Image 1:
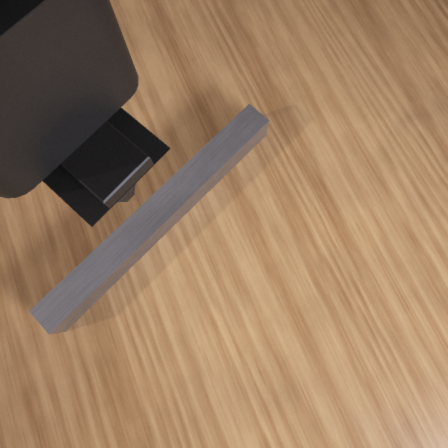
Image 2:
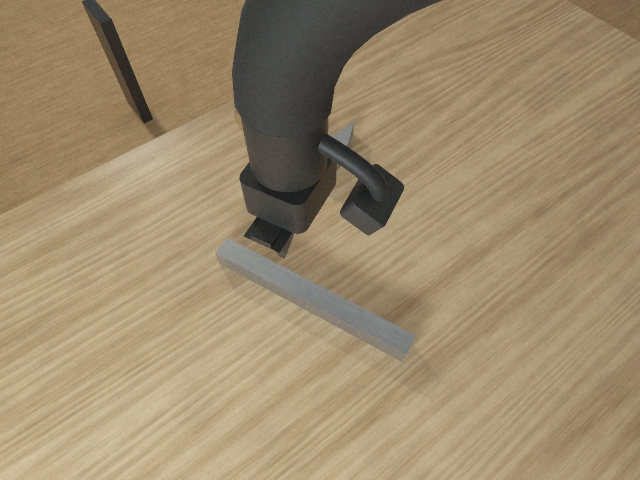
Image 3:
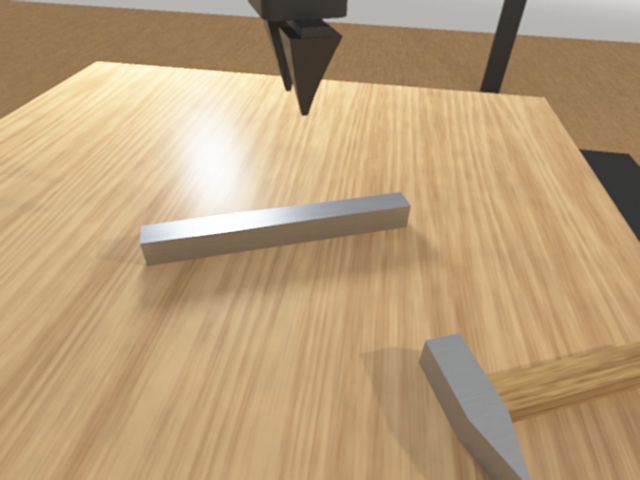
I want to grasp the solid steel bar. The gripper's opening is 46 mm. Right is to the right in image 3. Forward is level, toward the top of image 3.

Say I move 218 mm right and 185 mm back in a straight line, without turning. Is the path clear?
Yes.
